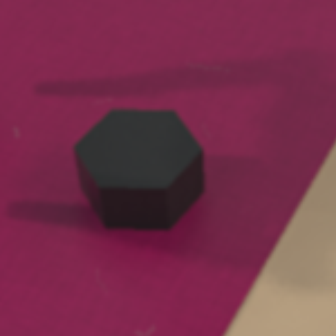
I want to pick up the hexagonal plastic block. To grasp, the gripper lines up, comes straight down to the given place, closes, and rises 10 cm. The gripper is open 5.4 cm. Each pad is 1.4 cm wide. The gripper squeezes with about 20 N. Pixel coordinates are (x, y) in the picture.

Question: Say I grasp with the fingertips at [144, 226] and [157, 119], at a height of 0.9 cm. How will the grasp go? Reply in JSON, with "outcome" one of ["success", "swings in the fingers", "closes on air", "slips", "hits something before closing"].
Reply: {"outcome": "success"}
